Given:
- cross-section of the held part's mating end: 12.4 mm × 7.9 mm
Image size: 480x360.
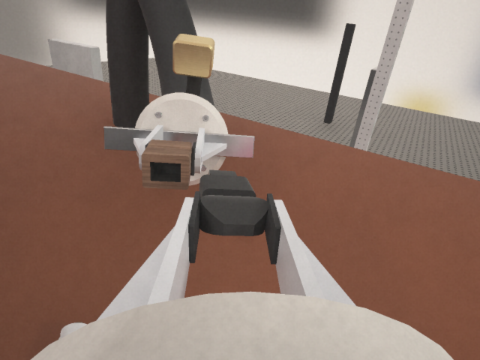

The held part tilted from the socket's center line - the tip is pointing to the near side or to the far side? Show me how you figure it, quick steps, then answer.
Tip at (221, 177)
30 mm back along its center line: (230, 205)
If it were straight, that would be at (223, 208)
The difference has a component of 3.9 px to the near side
At about 2.26 px/mm, that's 3.9 / 2.26 = 1.7 mm
Its rear end leans asin(1.7 / 30) = 3° that way, so its tip points to the far side
Answer: far side

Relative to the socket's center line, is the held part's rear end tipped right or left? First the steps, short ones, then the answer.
Tip at (221, 177)
30 mm back along its center line: (230, 205)
If it were straight, that would be at (223, 208)
The difference has a component of 6.3 px right
At about 2.54 px/mm, that's 6.3 / 2.54 = 2.5 mm
Its rear end leans asin(2.5 / 30) = 5° that way, so its tip points left
Answer: right

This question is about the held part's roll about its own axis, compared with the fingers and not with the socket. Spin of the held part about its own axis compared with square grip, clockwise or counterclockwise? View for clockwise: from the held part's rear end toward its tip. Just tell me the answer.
clockwise

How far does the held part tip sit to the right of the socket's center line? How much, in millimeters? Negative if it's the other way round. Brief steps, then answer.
Tip at (221, 177), socket at (165, 172)
Gap along the axis ≈ 0.9 mm
Pushed straight in, it lands at (221, 177)
Its miss has a component of 55.6 px right
Scale that way ≈ 2.12 px/mm
Offset = 55.6 / 2.12 = 26.2 mm
Answer: 26.2

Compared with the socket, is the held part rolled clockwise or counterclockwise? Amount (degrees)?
clockwise, 2°
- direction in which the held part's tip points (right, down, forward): [-0.18, -0.37, 0.91]
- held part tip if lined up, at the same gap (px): (165, 173)
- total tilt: 6°
